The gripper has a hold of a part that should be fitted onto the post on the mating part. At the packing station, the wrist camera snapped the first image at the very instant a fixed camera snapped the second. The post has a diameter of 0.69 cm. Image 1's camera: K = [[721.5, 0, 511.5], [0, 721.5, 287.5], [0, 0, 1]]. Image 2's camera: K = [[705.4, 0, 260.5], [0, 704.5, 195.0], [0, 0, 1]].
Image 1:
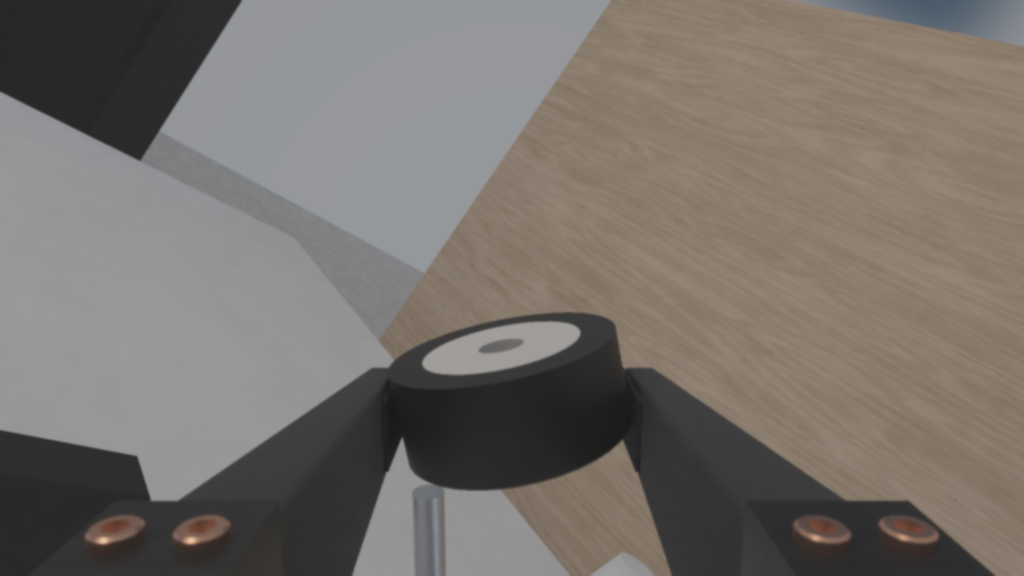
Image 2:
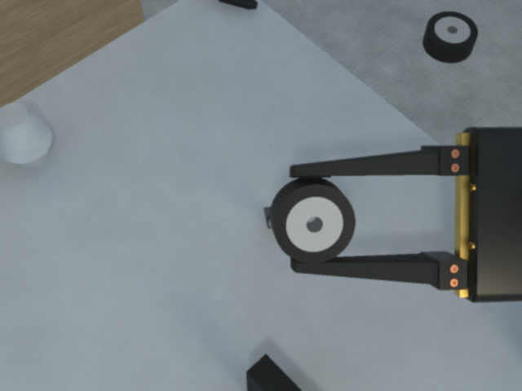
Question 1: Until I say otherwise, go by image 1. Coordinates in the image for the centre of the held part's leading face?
(519, 436)

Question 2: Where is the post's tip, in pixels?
(428, 491)

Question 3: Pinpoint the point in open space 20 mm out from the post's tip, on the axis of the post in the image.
(426, 403)

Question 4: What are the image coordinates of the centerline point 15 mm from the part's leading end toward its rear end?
(505, 368)

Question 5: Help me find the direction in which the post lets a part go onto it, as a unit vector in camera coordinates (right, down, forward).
[0.00, 0.98, 0.19]

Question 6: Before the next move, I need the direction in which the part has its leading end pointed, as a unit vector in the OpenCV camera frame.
[0.19, 0.96, 0.19]

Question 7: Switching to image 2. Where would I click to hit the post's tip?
(300, 244)

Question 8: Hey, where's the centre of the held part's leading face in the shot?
(308, 214)

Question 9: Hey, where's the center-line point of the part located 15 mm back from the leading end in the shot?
(313, 222)

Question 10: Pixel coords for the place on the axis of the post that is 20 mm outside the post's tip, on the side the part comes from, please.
(305, 249)

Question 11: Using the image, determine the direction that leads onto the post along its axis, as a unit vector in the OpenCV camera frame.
[-0.10, -0.07, 0.99]

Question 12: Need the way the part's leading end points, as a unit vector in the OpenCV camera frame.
[-0.10, -0.26, 0.96]

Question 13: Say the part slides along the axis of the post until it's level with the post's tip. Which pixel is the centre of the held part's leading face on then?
(304, 212)

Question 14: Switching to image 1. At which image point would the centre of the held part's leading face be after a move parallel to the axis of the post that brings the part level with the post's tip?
(519, 498)

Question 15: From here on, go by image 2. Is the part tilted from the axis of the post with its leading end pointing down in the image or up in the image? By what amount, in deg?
Up, 11 degrees

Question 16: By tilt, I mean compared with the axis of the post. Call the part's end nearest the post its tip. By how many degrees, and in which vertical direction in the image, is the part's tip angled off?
11° up

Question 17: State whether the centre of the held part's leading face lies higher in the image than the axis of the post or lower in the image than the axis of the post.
Higher

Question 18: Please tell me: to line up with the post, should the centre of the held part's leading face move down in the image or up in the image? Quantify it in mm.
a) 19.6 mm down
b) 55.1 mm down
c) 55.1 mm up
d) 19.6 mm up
a

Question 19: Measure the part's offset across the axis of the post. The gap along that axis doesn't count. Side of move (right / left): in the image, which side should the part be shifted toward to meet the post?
Left
